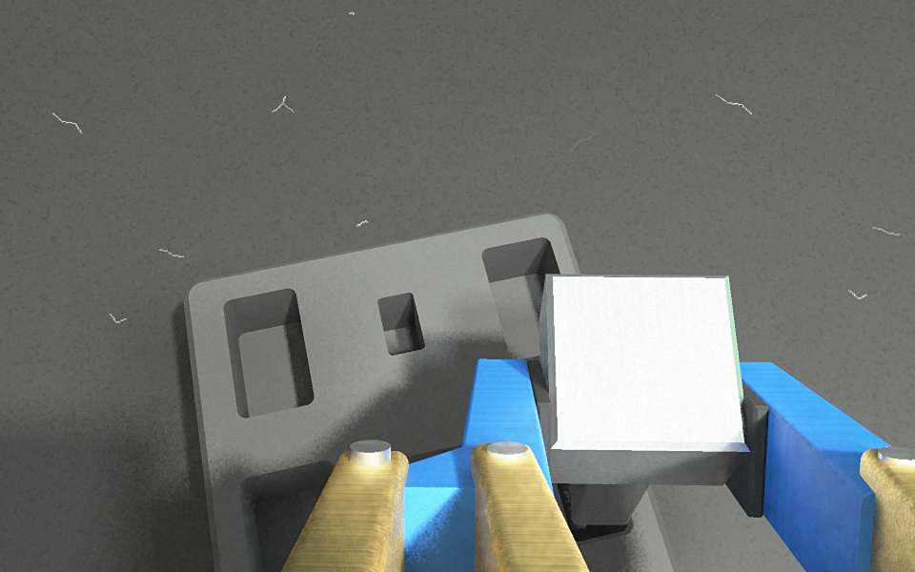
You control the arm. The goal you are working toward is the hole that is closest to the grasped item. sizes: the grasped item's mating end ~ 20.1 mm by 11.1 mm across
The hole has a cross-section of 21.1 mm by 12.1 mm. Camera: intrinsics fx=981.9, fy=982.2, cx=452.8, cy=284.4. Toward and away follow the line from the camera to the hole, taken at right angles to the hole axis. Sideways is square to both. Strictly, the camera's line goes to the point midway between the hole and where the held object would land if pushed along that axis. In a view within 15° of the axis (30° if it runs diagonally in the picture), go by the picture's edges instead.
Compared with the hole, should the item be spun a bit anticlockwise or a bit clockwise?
anticlockwise
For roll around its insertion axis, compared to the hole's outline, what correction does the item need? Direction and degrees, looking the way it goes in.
Counterclockwise 14°
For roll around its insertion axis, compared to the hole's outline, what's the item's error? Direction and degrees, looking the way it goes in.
Clockwise 14°
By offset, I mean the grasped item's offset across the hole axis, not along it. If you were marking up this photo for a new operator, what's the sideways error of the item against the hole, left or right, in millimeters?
Right, 1.0 mm
